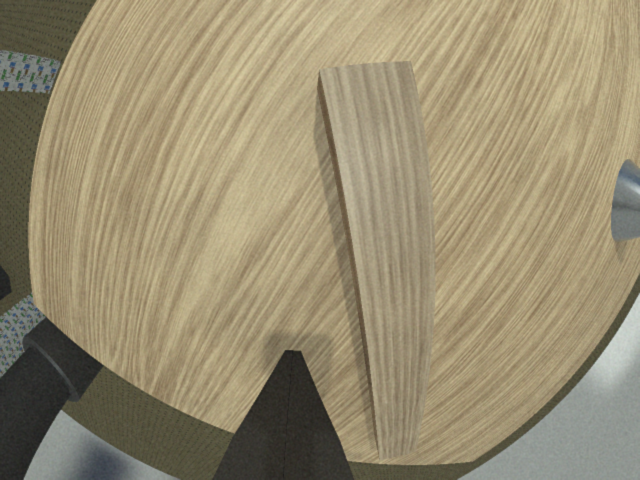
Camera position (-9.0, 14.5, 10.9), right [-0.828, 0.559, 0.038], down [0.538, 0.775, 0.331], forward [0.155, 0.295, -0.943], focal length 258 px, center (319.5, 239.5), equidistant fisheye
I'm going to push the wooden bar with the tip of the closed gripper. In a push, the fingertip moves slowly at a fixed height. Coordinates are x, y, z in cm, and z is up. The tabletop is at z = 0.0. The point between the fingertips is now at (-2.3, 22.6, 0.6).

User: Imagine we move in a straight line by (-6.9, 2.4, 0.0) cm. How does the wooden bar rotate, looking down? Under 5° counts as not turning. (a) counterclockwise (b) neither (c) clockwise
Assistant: c

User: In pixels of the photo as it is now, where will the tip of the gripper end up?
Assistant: (424, 325)

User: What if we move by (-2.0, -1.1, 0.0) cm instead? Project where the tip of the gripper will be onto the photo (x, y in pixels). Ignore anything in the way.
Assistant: (311, 331)

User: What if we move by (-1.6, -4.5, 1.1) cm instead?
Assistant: (259, 299)

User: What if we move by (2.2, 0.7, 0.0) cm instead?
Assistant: (271, 378)
